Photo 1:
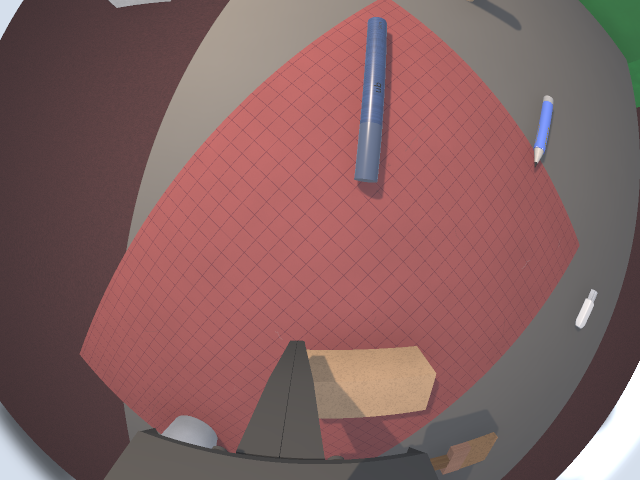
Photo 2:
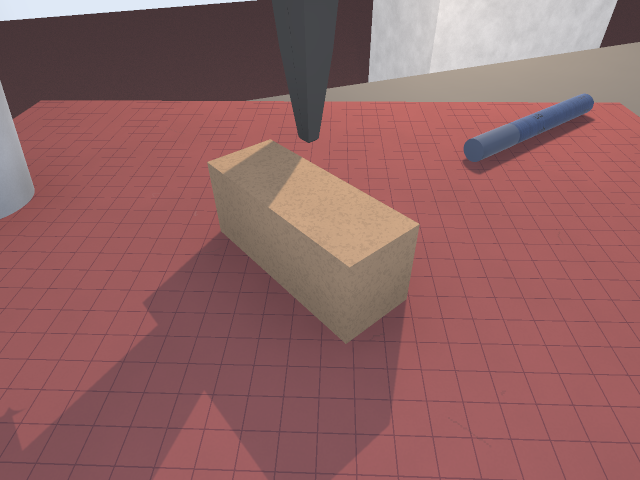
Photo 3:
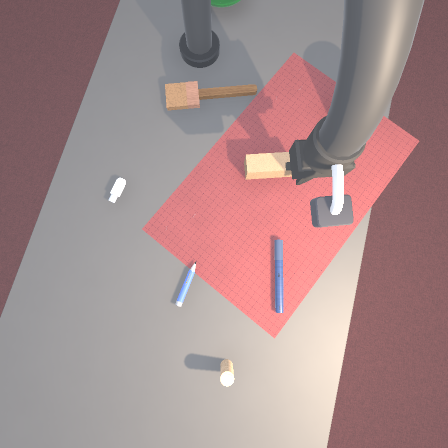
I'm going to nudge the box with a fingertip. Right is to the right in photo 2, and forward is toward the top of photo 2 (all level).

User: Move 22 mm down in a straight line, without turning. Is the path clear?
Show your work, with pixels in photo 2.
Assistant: Path of the gripper's tip: (308, 140) to (309, 173)
Height above the table: 34 mm to 12 mm
Nothing is in the way.
Answer: Yes
